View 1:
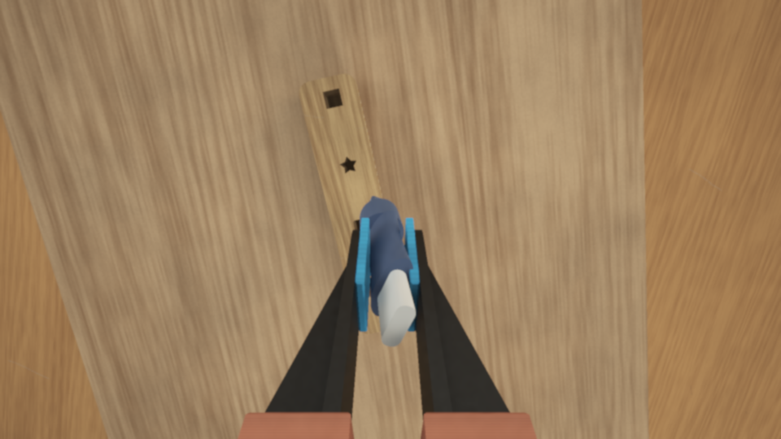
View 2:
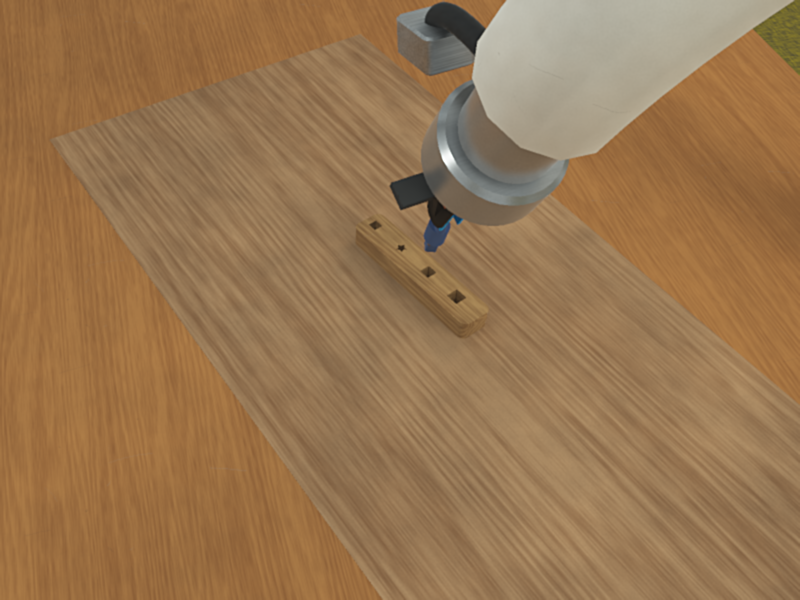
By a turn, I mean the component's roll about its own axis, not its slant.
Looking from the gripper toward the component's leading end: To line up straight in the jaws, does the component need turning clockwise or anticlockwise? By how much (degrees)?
24 deg anticlockwise
